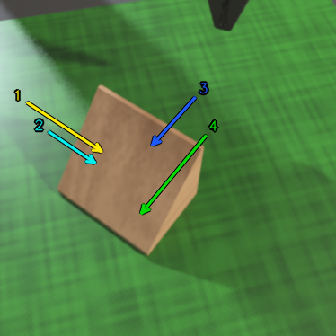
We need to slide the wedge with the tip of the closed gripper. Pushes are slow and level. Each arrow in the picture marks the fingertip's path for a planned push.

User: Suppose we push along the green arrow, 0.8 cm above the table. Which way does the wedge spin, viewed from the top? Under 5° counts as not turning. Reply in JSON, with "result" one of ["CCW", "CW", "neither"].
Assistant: {"result": "CW"}
